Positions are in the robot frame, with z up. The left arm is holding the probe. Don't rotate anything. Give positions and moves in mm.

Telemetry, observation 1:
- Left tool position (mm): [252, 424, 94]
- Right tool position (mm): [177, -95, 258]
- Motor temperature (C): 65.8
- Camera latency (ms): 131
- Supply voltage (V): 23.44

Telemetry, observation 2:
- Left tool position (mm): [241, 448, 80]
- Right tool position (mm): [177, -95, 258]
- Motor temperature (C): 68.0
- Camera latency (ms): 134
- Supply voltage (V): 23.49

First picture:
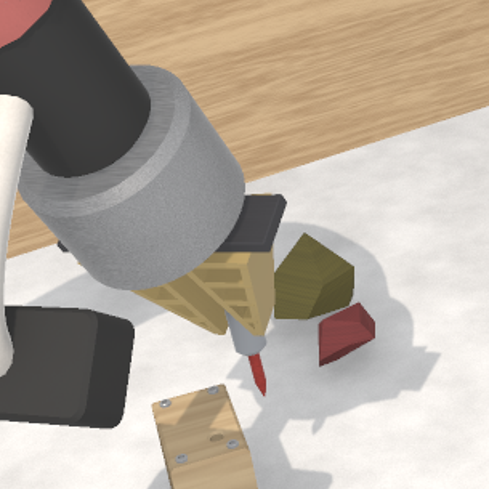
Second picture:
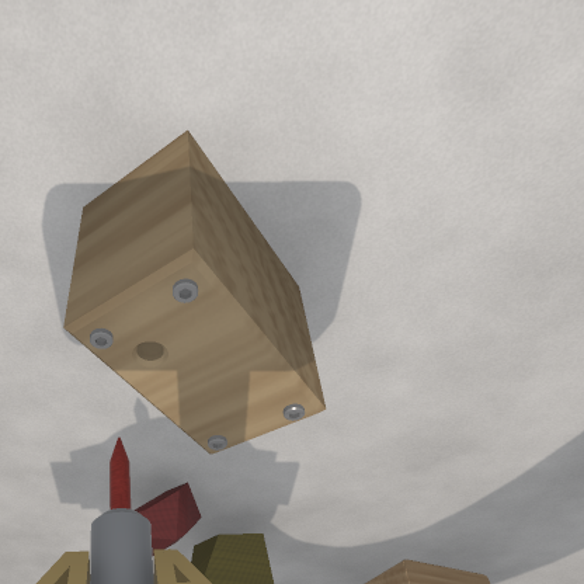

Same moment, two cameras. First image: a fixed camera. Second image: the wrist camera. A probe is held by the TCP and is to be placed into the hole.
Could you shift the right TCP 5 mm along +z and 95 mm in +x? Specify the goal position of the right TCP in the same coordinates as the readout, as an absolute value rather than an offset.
[272, -95, 263]

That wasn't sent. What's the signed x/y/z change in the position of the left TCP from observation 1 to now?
[-11, 24, -14]

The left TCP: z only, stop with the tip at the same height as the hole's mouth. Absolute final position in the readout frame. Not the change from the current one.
[241, 448, 80]

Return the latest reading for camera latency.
134 ms
